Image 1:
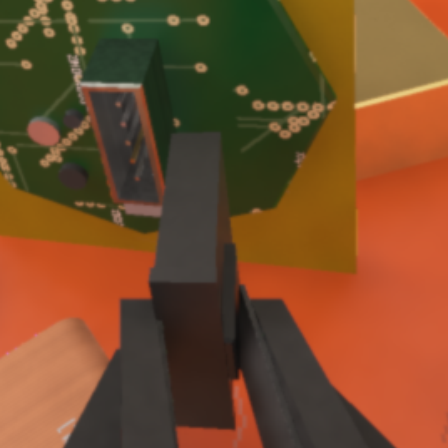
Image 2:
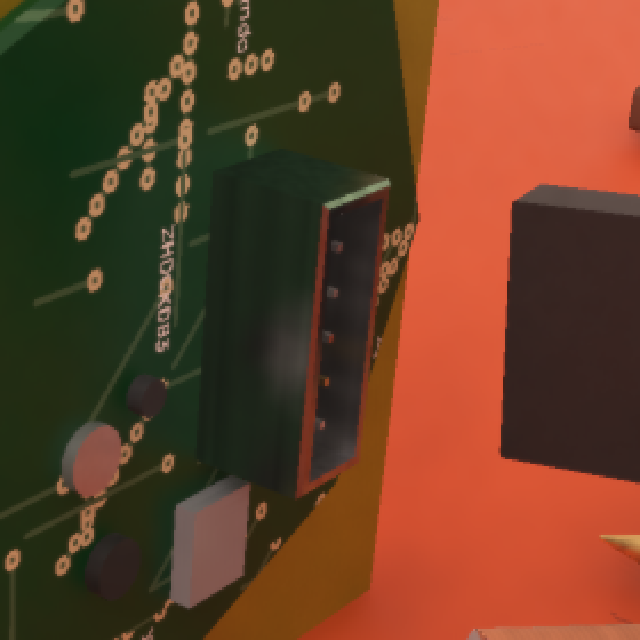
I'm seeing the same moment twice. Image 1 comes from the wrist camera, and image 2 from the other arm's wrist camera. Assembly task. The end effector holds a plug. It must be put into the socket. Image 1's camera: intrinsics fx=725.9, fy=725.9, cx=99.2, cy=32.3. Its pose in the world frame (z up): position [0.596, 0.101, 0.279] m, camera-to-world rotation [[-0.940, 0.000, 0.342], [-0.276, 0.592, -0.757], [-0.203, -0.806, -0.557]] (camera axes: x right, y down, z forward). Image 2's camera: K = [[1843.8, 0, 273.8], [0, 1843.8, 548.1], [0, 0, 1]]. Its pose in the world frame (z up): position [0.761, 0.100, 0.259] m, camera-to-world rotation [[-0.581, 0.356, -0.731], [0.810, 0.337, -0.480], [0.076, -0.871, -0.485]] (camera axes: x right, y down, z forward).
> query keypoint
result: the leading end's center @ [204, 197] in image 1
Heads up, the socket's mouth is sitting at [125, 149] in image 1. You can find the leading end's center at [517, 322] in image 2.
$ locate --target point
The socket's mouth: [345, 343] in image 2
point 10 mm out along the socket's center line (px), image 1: [109, 196]
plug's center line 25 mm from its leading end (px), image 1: [195, 346]
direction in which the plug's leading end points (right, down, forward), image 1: [0.17, -0.50, 0.85]
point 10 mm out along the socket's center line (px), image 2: [442, 377]
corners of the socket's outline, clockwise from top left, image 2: [334, 217], [382, 197], [354, 456], [308, 483]
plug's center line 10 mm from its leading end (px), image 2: [624, 338]
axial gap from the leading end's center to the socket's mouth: 9.1 mm
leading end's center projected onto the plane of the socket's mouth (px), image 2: [432, 295]
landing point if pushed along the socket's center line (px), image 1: [214, 152]
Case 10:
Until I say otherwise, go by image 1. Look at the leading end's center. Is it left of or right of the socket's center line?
right
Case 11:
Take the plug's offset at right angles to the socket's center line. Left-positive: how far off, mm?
-13.5 mm
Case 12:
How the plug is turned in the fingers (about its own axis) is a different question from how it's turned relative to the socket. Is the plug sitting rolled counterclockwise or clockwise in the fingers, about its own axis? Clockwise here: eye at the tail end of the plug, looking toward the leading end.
counterclockwise
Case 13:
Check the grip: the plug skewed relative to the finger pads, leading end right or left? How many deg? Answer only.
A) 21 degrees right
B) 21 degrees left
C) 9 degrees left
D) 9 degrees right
D
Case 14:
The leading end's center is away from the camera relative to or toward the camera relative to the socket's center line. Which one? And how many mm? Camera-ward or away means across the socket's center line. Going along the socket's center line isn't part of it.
toward, 5.4 mm
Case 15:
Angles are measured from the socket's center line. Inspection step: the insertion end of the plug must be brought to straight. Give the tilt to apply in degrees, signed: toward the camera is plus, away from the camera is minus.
8°
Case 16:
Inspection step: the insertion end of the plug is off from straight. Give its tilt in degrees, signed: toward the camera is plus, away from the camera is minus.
-8°
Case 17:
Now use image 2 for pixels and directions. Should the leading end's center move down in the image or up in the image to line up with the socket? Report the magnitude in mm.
down, 6.5 mm
